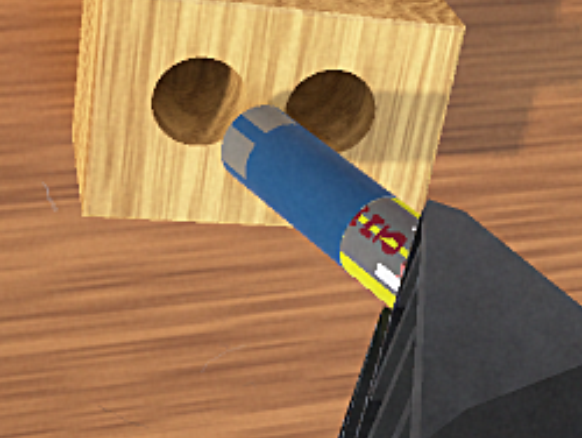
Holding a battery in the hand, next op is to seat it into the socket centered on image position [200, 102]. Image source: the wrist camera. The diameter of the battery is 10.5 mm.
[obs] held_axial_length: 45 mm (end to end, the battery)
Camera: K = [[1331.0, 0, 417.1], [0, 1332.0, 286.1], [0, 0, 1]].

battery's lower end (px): (254, 141)
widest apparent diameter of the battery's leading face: 78 px
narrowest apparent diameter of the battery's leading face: 57 px
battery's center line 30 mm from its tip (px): (395, 252)
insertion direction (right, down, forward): [-0.27, -0.53, 0.81]
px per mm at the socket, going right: 7.8
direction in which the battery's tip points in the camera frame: [-0.62, -0.50, 0.61]
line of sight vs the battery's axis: 43°
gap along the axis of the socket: 4 mm
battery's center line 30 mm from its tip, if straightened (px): (300, 259)
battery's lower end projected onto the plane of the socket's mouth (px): (248, 127)
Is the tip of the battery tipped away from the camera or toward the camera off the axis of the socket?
toward
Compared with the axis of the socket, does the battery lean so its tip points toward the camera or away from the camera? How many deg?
toward, 11°
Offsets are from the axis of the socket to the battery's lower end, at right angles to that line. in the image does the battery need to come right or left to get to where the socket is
left
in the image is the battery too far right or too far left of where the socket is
too far right
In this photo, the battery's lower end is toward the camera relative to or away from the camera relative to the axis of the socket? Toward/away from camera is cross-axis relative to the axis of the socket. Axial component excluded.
away
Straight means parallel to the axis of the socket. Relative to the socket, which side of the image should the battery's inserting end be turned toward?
Right
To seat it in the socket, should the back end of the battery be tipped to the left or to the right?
left
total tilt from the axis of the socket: 23°
